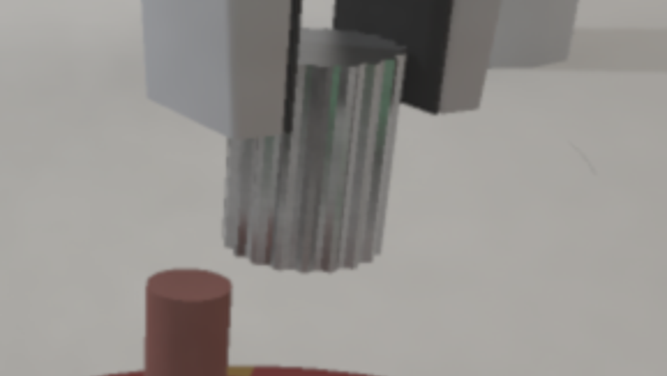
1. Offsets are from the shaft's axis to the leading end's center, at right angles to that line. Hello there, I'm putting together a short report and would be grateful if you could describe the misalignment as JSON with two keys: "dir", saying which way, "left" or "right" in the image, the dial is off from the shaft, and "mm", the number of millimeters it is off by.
{"dir": "right", "mm": 11.6}
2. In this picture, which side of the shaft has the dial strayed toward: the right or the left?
It has strayed toward the right.
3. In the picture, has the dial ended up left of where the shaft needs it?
No
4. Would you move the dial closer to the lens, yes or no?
Yes
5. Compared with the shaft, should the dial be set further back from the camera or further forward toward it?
Further forward
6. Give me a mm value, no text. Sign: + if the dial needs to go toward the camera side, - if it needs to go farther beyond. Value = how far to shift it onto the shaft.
13.2
